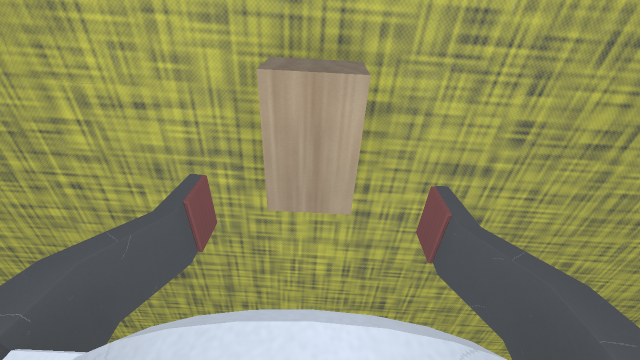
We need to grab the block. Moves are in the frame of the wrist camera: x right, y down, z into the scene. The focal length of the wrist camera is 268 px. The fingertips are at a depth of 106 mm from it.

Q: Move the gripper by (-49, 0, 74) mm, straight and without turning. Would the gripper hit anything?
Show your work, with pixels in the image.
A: Path of the gripper's tip: (317, 205) to (245, 194)
Height above the table: 78 mm to 17 mm
After 65 mm, a finger hits the block at (331, 184).
Answer: Yes
